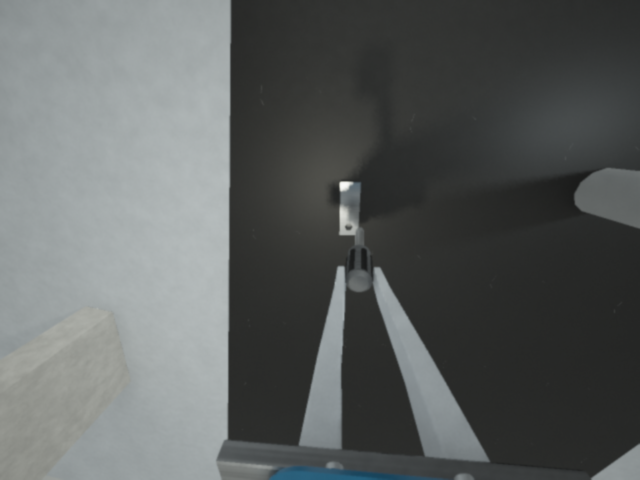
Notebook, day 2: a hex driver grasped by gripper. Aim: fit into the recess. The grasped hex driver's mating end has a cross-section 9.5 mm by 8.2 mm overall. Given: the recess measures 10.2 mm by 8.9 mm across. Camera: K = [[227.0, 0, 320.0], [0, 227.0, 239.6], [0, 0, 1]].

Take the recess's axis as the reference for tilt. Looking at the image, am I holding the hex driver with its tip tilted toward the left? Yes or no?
No
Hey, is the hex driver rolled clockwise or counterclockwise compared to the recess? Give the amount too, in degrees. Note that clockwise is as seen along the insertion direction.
Unclear from this view: probably between 15° clockwise and 18° counterclockwise. A closer look or another angle would help.
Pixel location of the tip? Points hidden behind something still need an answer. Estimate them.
(359, 230)
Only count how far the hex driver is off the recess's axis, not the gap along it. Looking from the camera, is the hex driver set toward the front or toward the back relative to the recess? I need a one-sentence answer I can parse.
It is set toward the front.
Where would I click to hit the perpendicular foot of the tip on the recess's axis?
(348, 233)
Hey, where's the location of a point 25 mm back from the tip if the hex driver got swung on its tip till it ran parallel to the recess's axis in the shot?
(360, 238)
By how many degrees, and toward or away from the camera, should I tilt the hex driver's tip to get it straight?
3 degrees, away from the camera.
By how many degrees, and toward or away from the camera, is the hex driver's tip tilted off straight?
3 degrees, toward the camera.
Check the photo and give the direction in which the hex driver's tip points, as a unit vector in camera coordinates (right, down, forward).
[0.16, -0.45, 0.88]
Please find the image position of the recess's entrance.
(348, 226)
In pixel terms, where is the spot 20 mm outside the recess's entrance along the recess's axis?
(348, 232)
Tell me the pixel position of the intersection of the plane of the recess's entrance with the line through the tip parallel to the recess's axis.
(358, 224)
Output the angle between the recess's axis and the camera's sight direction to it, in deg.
20
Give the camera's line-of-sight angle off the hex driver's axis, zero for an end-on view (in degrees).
24
